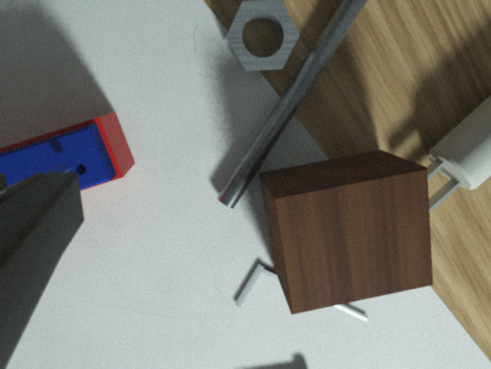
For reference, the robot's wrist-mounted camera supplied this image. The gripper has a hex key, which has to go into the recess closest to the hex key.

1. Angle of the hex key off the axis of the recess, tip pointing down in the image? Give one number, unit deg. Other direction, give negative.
6

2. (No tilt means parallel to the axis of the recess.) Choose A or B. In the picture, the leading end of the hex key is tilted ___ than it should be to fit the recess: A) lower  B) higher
A
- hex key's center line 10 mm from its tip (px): (58, 171)

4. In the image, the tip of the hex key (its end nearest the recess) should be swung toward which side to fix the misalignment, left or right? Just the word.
right
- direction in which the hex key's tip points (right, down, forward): [-0.22, -0.14, 0.96]

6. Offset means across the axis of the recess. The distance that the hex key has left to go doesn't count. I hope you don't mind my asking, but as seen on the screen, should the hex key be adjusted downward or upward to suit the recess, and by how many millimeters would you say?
Downward, 1.5 mm
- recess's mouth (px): (80, 169)

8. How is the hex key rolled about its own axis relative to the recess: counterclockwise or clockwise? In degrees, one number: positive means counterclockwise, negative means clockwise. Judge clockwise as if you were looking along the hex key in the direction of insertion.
-17

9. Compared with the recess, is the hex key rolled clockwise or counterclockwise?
clockwise
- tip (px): (65, 167)
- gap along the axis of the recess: 4.1 mm
